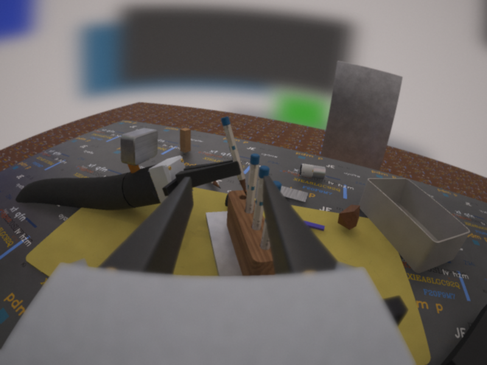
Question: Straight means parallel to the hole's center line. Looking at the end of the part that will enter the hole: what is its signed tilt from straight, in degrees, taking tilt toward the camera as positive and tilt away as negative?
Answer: 10.2°

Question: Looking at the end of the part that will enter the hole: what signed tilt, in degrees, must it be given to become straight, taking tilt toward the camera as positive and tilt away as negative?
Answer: -10.2°

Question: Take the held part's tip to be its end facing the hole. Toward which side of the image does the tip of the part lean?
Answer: Right

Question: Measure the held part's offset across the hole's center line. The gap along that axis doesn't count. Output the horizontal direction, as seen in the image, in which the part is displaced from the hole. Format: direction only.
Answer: right
